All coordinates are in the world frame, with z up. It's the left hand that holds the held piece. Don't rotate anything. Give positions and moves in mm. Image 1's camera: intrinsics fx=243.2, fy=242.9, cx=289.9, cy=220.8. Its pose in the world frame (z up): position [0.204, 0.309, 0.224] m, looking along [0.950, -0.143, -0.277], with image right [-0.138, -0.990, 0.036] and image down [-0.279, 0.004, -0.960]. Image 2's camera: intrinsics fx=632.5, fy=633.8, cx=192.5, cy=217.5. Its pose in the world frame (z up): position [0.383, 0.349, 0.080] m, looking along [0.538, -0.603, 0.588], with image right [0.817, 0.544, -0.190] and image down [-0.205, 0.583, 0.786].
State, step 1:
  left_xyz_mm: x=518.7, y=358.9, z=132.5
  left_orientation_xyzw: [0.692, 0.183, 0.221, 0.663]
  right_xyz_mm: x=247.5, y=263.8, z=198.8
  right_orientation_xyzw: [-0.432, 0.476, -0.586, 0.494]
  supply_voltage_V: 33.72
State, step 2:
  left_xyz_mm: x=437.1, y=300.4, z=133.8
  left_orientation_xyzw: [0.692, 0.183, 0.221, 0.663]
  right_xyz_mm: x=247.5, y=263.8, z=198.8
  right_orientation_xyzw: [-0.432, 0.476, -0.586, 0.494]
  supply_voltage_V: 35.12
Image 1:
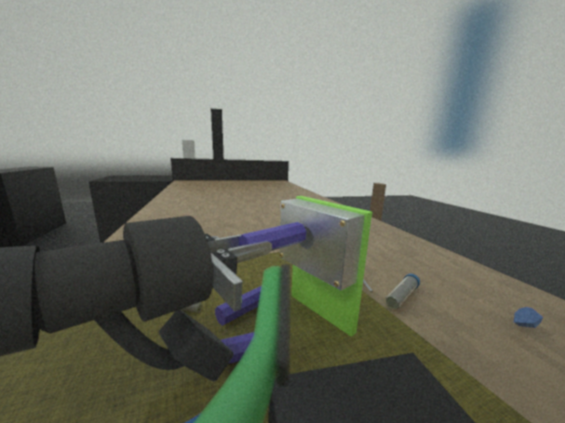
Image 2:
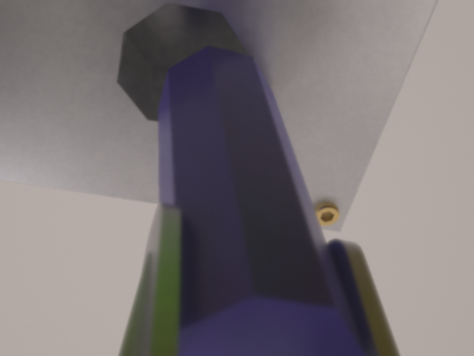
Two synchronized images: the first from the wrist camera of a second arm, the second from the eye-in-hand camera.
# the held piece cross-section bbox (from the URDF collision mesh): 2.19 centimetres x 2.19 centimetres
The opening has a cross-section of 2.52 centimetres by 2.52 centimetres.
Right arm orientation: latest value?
[-0.432, 0.476, -0.586, 0.494]

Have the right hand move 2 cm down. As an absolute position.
x=247.5, y=263.8, z=178.8
